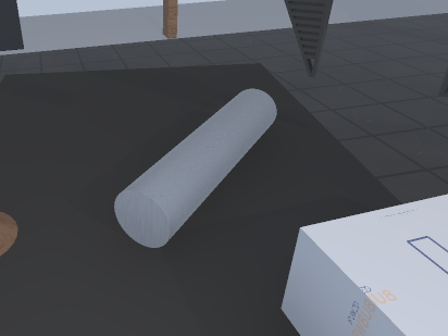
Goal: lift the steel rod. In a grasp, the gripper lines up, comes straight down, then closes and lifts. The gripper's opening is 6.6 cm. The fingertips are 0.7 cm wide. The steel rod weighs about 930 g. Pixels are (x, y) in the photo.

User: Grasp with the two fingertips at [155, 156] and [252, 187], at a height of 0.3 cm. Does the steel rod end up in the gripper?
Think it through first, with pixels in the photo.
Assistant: Way in: clear.
The fingers overlap it by 2.9 cm from their tips.
Width at the pads: 3.1 cm
Once gripped, the pads press on it head-on.
Weight: about 930 g
Center of mass: [209, 153], 0.1 cm horizontally from the middle of where it's gripped
The pads can hold that.
Answer: Yes.
